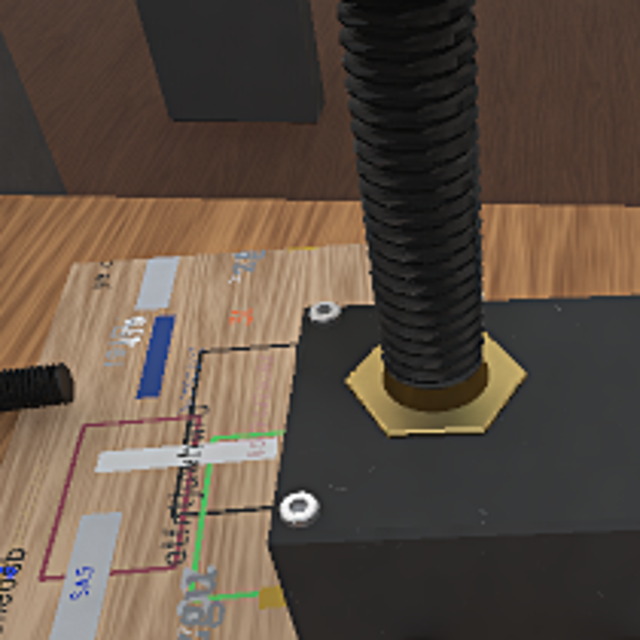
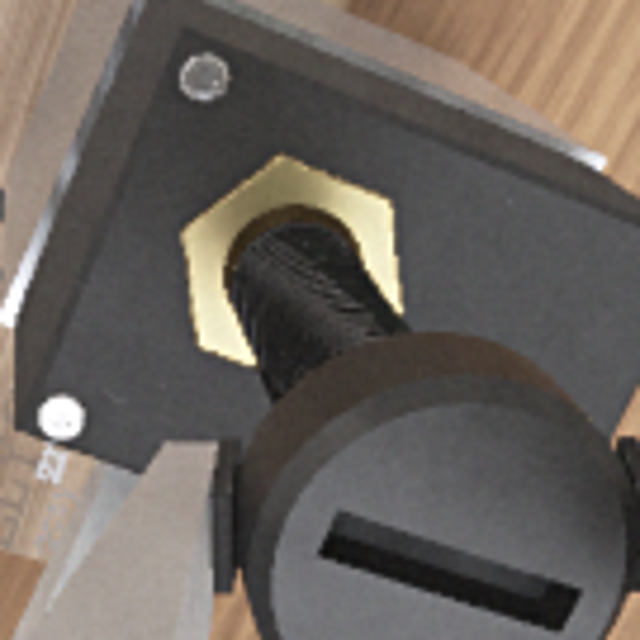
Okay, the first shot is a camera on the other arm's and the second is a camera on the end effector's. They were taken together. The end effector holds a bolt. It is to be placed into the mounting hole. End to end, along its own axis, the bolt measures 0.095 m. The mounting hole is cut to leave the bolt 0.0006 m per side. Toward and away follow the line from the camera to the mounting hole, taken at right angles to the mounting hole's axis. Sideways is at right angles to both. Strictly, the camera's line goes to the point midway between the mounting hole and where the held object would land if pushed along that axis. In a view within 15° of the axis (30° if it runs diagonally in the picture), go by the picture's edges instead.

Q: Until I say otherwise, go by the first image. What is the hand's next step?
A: It's lined up and straight, so guide it straight in.
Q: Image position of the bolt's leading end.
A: (433, 358)
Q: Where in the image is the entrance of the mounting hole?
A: (435, 375)
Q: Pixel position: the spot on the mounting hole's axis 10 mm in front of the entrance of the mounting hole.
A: (432, 334)
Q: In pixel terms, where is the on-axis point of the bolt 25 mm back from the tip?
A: (424, 244)
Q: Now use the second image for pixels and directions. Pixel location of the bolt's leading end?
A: (297, 285)
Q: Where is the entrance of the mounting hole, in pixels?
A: (294, 274)
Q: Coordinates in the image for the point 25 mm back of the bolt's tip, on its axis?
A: (326, 340)
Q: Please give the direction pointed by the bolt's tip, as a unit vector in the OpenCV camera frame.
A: [-0.18, -0.22, 0.96]
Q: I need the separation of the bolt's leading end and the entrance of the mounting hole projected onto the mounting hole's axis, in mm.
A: 4.7 mm
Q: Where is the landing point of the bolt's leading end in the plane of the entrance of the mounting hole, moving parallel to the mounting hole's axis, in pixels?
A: (292, 276)
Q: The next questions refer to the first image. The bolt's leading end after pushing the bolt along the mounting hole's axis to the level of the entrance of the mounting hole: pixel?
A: (435, 376)
